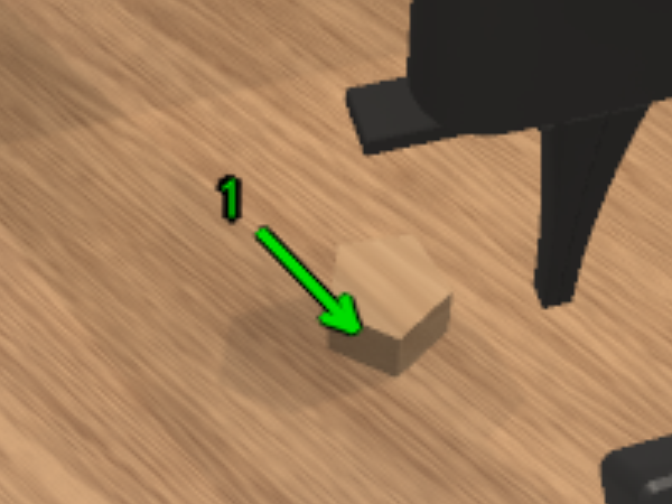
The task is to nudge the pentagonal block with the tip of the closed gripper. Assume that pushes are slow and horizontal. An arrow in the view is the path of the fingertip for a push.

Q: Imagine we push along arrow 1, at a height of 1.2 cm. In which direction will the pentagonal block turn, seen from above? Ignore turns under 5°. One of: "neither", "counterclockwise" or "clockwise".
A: counterclockwise
